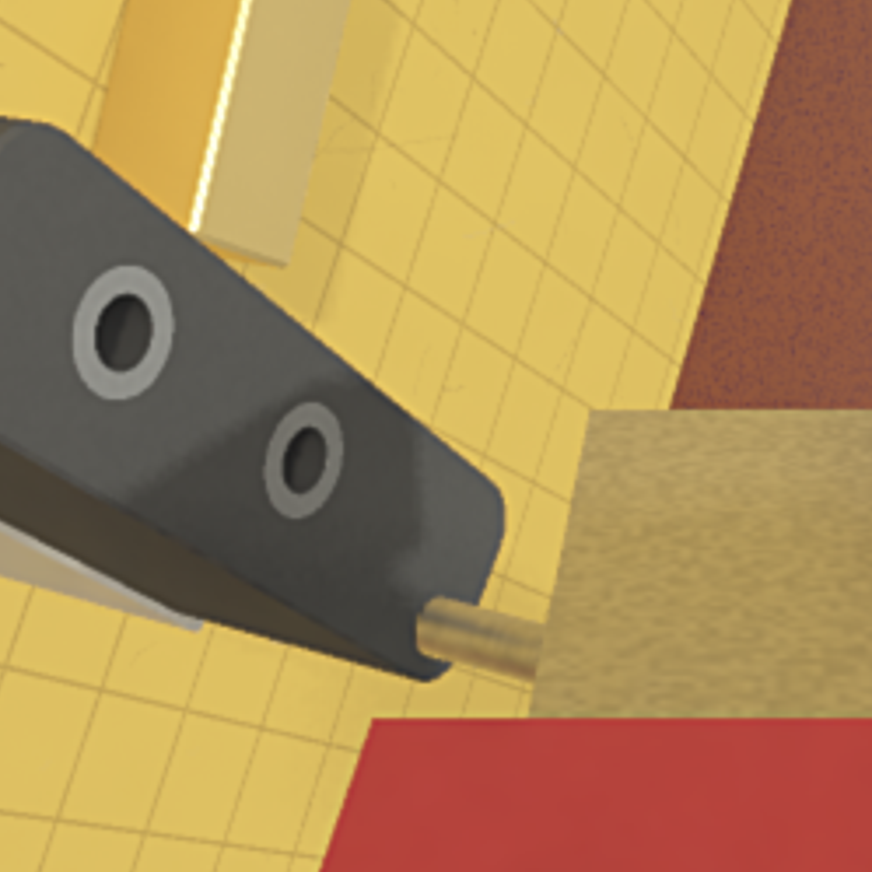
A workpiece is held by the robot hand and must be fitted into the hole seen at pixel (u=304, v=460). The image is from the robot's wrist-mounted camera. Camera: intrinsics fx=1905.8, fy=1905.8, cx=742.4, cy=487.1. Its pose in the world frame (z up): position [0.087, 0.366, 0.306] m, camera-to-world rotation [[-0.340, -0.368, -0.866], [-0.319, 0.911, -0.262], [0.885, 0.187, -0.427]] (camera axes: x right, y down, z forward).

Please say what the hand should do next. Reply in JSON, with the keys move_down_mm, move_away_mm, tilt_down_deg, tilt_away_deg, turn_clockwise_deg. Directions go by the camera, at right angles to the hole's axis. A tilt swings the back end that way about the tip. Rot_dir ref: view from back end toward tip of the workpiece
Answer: {"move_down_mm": -8.7, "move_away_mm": -5.5, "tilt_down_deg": 0, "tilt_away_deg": 0, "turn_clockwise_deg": 0}

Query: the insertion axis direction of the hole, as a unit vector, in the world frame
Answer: [0.00, 0.00, -1.00]

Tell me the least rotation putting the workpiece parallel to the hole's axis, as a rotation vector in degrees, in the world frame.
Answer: [0, 0, 0]

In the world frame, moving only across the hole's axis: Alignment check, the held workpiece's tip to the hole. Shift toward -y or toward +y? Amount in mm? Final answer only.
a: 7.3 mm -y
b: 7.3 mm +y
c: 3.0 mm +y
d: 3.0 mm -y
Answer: a

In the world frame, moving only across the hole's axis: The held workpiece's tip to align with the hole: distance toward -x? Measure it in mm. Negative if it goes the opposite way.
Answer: -7.2
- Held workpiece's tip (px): (427, 624)
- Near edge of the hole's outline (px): (282, 454)
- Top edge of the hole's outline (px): (313, 426)
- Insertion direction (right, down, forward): [-0.88, -0.19, 0.43]
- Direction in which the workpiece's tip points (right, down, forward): [-0.88, -0.19, 0.43]
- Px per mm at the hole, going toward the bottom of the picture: 14.9
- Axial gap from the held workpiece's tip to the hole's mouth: 9.1 mm
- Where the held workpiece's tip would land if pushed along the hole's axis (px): (320, 595)
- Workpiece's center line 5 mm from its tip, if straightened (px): (488, 640)
